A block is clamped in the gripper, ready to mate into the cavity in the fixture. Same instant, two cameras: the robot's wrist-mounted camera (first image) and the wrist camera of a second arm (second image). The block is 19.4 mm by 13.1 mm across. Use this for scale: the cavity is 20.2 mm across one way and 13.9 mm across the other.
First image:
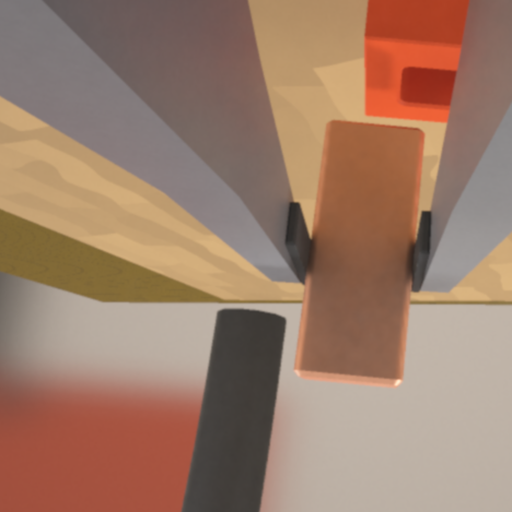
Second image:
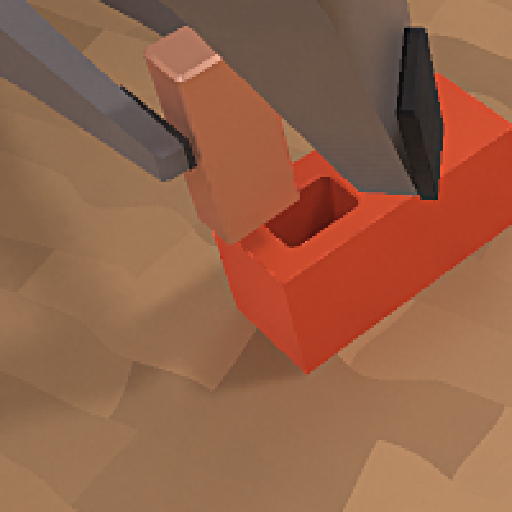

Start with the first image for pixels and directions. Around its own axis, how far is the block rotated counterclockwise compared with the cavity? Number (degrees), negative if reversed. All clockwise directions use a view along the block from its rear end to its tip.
1
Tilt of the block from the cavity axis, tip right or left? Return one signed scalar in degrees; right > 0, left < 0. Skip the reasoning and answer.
1
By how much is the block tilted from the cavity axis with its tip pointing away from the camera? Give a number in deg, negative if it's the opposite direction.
-2
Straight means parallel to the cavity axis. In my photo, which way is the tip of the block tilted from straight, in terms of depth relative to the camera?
Toward the camera
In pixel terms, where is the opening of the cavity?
[449, 91]
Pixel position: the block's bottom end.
[376, 136]
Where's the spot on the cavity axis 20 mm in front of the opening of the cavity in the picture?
[443, 179]
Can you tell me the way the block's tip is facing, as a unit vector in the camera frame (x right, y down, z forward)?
[0.09, -0.97, 0.24]
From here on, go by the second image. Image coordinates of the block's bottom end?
[249, 208]
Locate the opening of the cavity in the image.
[309, 209]
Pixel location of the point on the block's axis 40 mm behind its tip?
[211, 75]
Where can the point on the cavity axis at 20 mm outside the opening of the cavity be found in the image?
[294, 147]
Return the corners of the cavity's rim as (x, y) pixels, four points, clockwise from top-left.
[255, 216], [325, 171], [362, 201], [291, 248]
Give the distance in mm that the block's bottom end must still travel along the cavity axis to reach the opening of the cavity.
11.6 mm
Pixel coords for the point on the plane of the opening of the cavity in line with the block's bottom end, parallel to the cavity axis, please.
[259, 243]
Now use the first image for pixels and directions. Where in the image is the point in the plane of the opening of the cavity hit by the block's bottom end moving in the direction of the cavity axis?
[380, 86]
